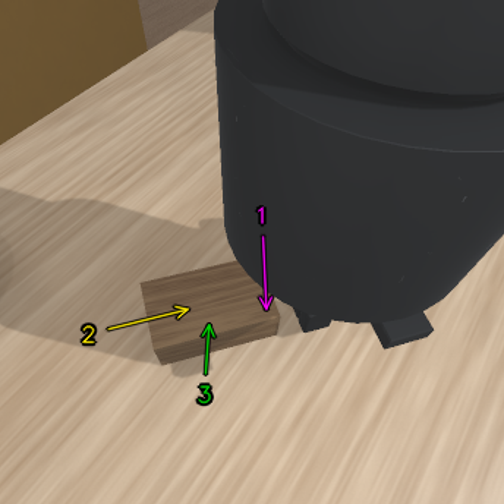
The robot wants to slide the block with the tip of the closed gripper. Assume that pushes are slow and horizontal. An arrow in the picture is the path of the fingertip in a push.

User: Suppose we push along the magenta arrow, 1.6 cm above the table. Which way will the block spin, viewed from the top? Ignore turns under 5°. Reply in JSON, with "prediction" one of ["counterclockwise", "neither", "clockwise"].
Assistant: {"prediction": "clockwise"}
